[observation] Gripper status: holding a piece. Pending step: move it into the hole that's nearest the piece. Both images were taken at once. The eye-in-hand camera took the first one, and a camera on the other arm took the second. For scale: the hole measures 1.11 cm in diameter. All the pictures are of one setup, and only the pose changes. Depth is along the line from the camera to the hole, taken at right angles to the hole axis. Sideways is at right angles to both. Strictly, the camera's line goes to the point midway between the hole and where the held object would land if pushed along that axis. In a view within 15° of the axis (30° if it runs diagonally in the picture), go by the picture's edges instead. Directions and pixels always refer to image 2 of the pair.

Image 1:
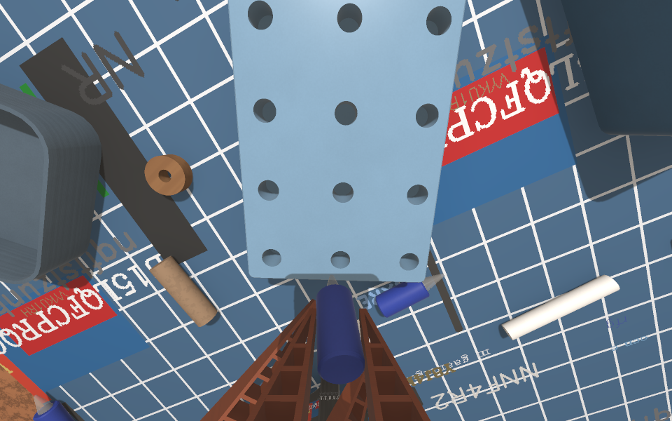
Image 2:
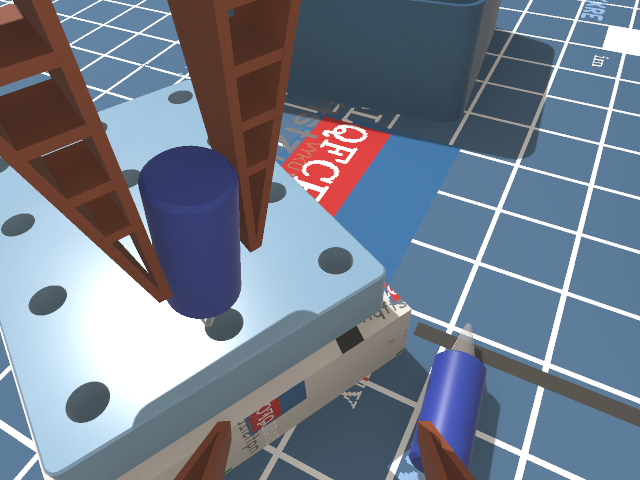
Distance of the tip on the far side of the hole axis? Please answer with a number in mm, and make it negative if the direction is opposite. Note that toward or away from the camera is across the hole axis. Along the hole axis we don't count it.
-5.2

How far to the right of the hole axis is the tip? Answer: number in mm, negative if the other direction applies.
-3.8

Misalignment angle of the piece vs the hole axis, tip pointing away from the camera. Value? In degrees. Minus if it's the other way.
6
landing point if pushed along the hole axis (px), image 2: x=216, y=343
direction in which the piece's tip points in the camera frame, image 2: [-0.10, 0.63, 0.77]

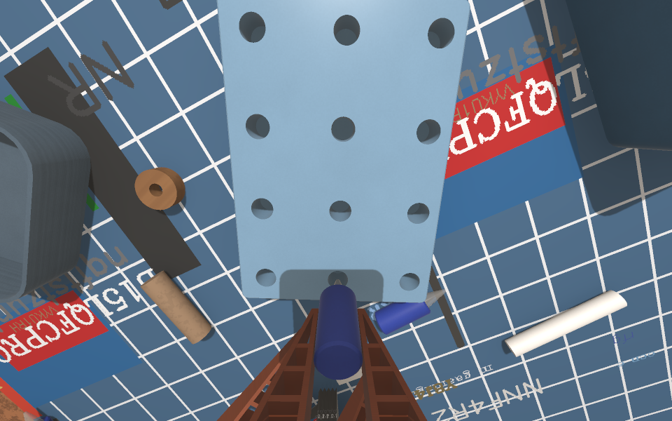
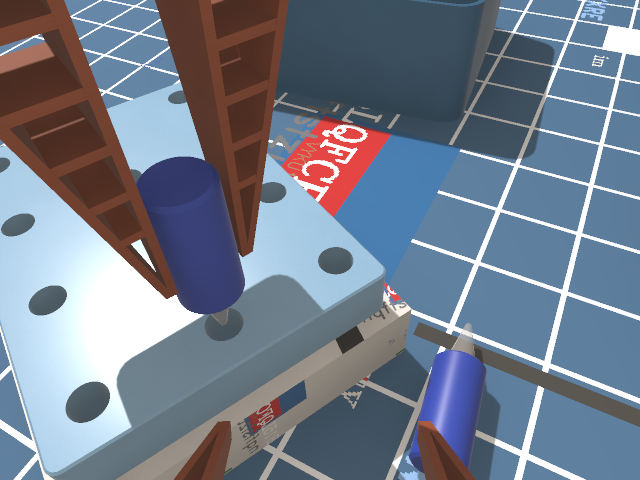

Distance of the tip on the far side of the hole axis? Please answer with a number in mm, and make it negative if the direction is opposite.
0.0

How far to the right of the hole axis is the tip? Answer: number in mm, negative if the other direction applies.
0.0

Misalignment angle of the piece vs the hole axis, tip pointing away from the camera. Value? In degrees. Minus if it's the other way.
0
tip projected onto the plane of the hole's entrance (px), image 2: x=224, y=324
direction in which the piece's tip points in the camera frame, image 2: [0.04, 0.67, 0.74]

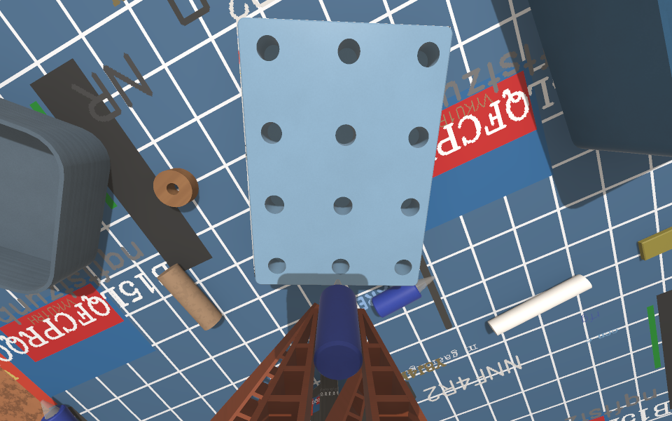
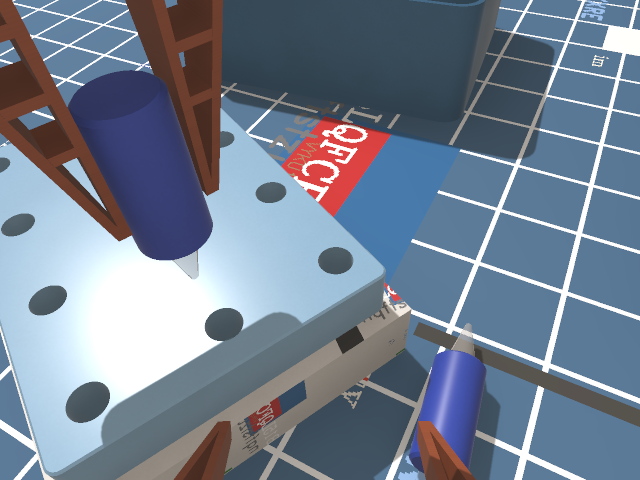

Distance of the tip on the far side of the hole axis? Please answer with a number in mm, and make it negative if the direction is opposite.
2.6

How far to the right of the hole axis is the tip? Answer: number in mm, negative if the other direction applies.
-3.1

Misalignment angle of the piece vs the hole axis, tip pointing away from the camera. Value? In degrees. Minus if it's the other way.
0
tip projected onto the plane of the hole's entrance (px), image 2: x=211, y=320
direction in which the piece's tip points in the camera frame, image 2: [0.07, 0.66, 0.75]

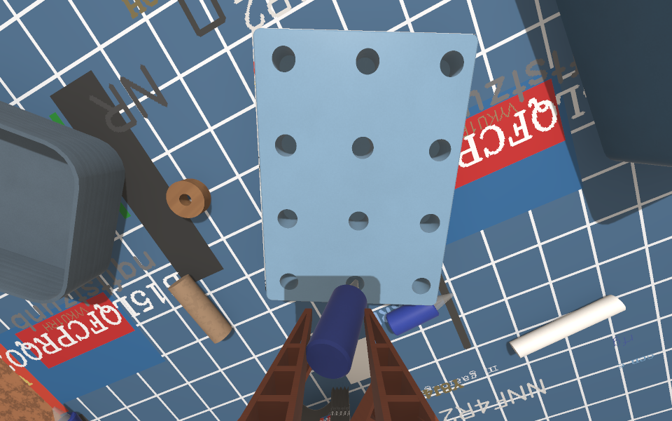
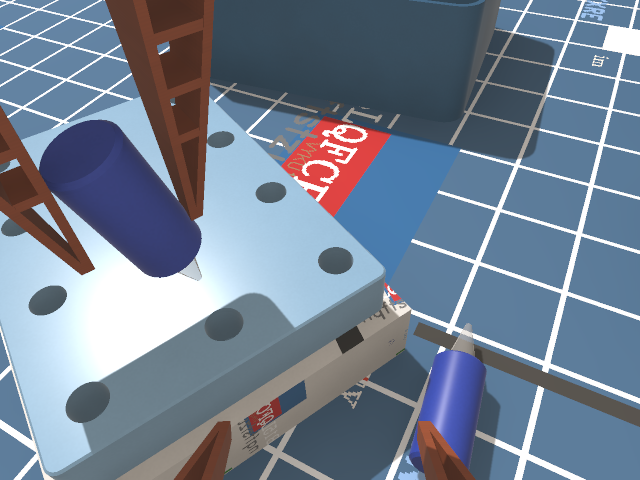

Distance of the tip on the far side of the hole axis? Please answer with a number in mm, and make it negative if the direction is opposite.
9.0

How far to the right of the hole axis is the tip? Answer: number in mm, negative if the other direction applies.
-2.3

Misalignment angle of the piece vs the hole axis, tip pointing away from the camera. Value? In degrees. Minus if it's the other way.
5
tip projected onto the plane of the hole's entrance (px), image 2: x=207, y=303
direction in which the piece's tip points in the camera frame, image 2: [0.23, 0.51, 0.83]
